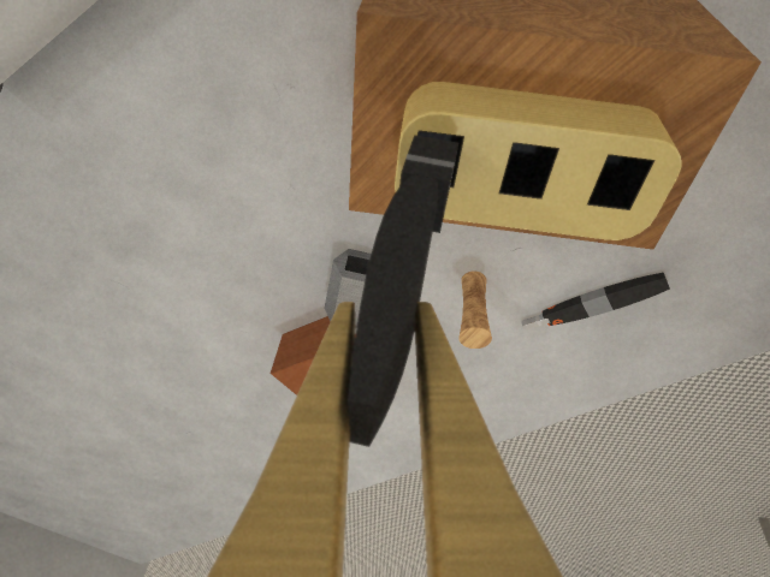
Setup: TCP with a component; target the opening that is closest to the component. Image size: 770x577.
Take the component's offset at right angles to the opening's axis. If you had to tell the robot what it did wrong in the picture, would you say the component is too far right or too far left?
I'd say it's too far left.
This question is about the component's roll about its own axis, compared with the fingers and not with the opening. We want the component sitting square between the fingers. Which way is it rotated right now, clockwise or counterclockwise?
Right now it's rotated clockwise, by 4.6°.
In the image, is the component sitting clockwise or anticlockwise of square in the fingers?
clockwise
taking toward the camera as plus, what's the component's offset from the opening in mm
+1.2 mm
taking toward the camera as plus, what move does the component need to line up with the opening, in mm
-1.2 mm
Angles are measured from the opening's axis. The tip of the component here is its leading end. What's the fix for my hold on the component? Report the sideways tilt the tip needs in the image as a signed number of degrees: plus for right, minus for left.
-6.2°
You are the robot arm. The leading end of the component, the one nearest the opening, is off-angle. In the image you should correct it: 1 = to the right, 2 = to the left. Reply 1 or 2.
2
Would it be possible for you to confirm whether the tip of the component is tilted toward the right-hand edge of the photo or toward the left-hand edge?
It is tilted toward the right-hand edge.
